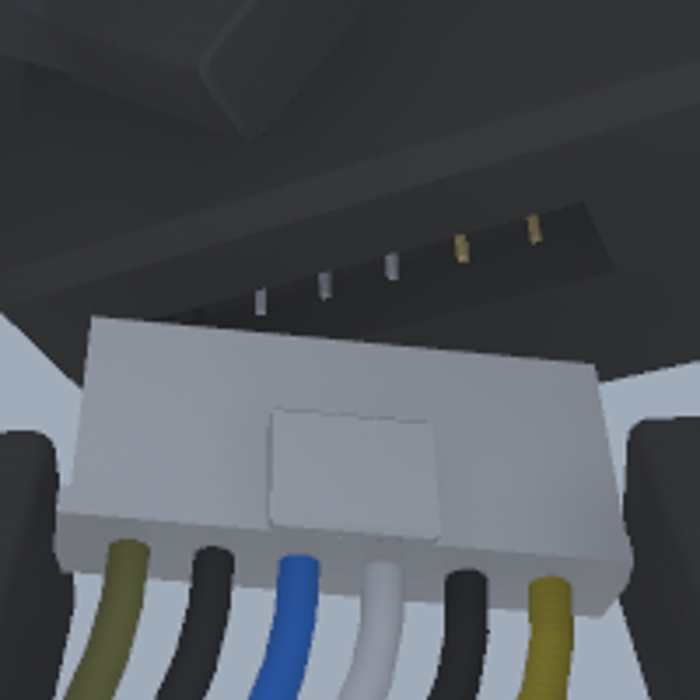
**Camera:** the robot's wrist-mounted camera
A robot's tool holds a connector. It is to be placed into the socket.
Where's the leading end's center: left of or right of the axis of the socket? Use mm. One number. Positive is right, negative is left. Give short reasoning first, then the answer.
Leading end at (335, 368), socket at (359, 301)
Gap along the axis ≈ 6.0 mm
Pushed straight in, it lands at (334, 307)
Its miss has a component of 24.9 px left
Scale that way ≈ 12.25 px/mm
Offset = 24.9 / 12.25 = 2.0 mm
Answer: -2.0

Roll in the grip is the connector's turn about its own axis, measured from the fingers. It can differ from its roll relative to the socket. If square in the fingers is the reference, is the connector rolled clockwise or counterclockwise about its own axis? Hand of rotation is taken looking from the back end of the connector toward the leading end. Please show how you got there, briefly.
Across its leading end, its midline runs from (90, 345) to (577, 391)
Square in the fingers, that would run from (93, 372) to (587, 365)
So it's rolled about 11° clockwise
Answer: clockwise

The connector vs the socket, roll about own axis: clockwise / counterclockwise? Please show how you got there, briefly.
Across its leading end, its midline runs from (90, 345) to (577, 391)
Matched to the socket, that would run from (123, 421) to (579, 308)
So it's rolled about 33° clockwise
Answer: clockwise

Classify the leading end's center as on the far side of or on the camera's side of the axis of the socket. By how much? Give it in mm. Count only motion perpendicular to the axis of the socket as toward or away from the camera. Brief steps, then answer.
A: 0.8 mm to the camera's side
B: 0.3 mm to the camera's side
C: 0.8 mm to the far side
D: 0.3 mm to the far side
Leading end at (335, 368), socket at (359, 301)
Gap along the axis ≈ 6.0 mm
Pushed straight in, it lands at (334, 307)
Its miss has a component of 5.5 px away from the camera
Scale that way ≈ 7.3 px/mm
Offset = 5.5 / 7.3 = 0.8 mm
Answer: C

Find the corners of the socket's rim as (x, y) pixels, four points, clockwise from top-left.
(121, 328), (583, 201), (616, 271), (172, 383)

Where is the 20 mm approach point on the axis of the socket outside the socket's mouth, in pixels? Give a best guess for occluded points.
(368, 527)

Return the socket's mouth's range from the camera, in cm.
10.9 cm
